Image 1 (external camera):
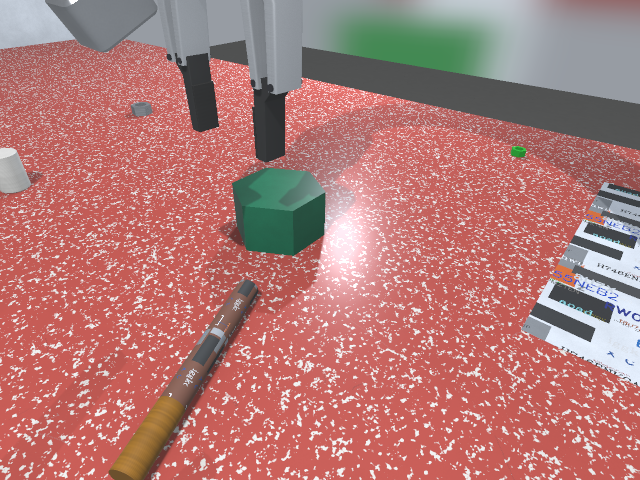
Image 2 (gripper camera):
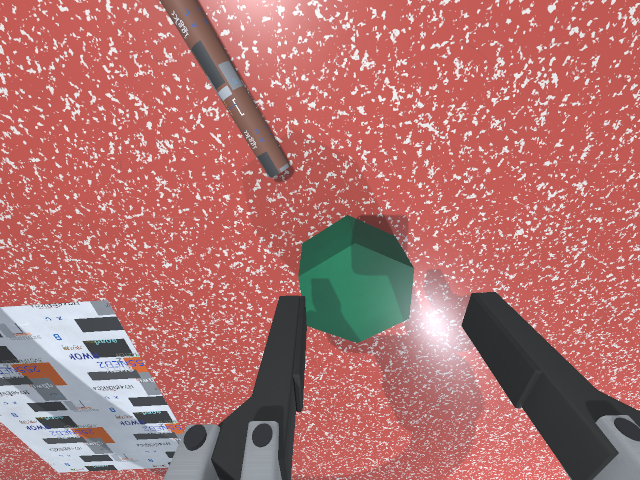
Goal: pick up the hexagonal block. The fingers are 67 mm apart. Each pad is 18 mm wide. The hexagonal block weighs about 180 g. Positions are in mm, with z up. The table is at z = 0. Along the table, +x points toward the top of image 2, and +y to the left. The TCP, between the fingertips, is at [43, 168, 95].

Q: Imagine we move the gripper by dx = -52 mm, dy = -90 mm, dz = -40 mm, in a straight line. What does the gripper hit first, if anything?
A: Nothing

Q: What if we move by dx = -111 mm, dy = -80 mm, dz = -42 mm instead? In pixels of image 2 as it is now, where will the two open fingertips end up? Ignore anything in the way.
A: [416, 384] and [504, 382]

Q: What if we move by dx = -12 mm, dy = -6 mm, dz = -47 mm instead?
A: [319, 272] and [430, 270]

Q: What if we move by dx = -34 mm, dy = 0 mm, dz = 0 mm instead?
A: [307, 365] and [447, 363]

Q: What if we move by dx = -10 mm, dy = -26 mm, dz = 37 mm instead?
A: [384, 418] and [599, 414]
